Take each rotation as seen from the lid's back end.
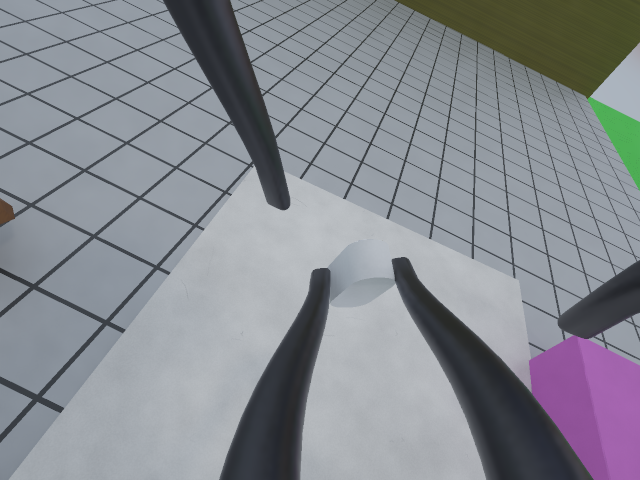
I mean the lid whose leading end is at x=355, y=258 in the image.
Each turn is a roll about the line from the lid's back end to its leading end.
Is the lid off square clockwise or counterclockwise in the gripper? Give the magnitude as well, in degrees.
Clockwise, 29°
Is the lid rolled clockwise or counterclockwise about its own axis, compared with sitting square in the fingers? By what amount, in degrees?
Clockwise, 29°
